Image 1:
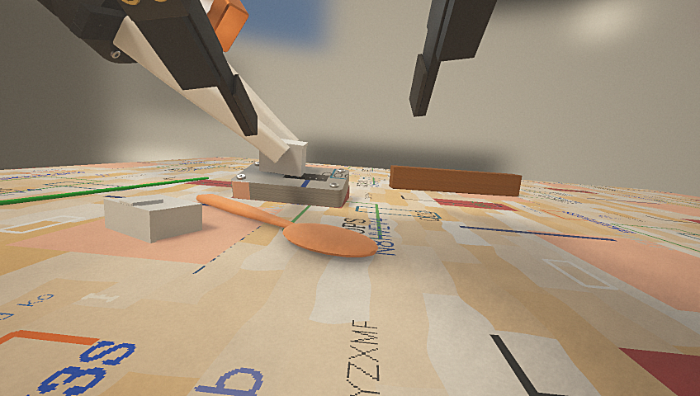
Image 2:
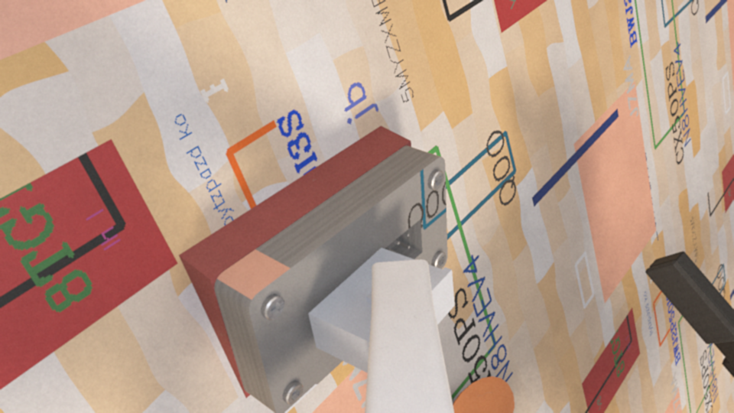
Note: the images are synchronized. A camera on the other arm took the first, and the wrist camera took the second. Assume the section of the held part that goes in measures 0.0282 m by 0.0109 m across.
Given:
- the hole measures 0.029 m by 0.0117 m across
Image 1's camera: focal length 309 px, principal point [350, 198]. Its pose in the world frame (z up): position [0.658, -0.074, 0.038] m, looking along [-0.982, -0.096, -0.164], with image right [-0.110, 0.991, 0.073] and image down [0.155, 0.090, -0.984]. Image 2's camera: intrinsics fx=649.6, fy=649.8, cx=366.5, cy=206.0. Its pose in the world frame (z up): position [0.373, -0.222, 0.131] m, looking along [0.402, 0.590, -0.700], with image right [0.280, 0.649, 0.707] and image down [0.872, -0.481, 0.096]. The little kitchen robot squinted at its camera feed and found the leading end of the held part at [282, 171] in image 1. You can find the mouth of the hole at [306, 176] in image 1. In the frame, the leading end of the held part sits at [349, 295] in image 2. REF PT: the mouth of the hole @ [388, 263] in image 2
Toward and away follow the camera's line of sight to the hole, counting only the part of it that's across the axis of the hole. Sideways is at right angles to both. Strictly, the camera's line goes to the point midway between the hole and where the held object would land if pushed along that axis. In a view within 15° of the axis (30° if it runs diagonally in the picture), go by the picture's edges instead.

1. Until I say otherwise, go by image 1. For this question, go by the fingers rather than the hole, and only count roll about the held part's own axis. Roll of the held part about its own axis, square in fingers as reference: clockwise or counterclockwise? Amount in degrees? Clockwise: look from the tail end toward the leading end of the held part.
0 degrees

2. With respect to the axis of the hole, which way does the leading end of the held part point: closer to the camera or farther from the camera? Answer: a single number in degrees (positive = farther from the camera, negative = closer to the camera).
-2

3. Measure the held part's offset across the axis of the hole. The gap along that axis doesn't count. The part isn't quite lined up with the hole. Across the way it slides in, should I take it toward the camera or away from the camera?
toward

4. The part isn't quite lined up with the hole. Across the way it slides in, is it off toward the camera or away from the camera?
away

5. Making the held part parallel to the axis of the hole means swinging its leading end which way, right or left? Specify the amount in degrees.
right, 4 degrees
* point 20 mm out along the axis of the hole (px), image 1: [305, 147]
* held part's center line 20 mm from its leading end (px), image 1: [283, 142]
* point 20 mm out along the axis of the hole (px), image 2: [451, 293]
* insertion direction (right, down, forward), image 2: [-0.76, -0.31, 0.57]
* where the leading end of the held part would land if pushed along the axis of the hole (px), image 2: [345, 293]
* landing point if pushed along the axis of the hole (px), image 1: [282, 173]
